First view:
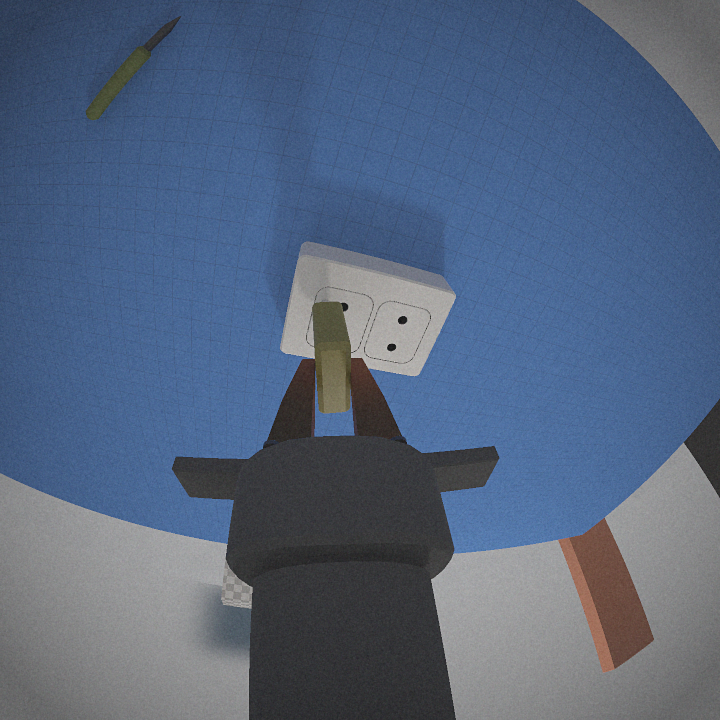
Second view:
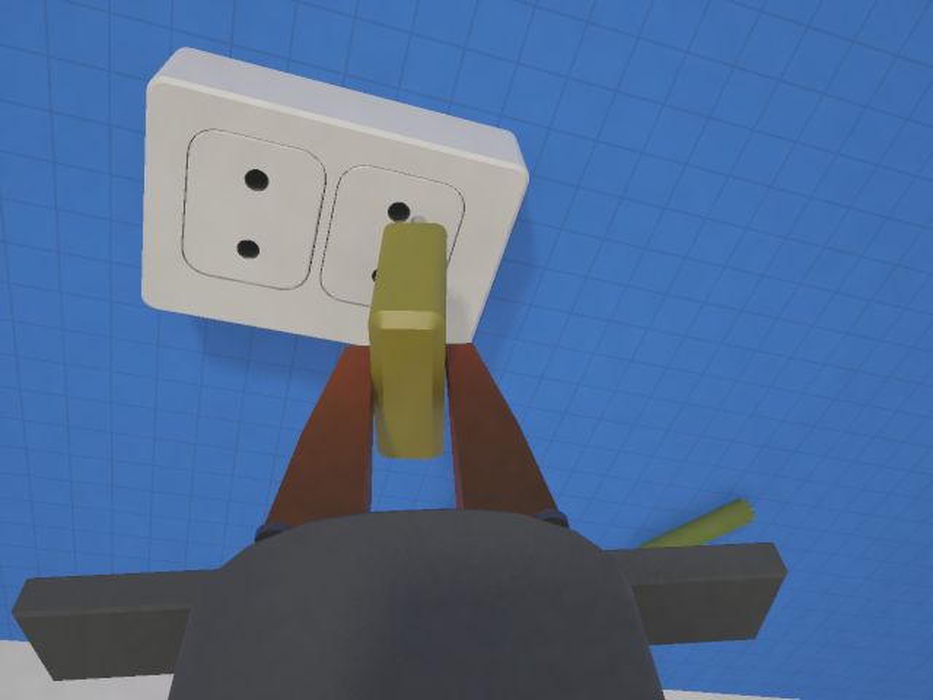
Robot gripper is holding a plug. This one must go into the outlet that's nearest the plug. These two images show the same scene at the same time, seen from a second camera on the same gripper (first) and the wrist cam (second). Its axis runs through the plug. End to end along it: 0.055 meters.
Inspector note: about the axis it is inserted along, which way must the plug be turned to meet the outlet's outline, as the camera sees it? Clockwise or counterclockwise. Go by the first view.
clockwise
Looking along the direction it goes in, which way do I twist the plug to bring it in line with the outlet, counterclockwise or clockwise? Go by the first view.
Twist it 15° clockwise.
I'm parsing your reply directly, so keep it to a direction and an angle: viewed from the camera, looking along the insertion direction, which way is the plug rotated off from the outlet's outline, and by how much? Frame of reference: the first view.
counterclockwise 15°
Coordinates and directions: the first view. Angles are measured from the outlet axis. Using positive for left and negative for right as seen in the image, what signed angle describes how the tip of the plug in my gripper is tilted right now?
4°
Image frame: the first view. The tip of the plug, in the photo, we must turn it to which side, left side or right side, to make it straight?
right
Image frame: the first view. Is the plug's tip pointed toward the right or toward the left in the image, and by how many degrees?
Toward the left, 4°
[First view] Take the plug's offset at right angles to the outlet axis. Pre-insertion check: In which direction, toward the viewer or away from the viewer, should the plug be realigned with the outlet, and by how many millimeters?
Away from the viewer, 3 mm
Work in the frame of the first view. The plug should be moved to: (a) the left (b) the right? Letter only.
b
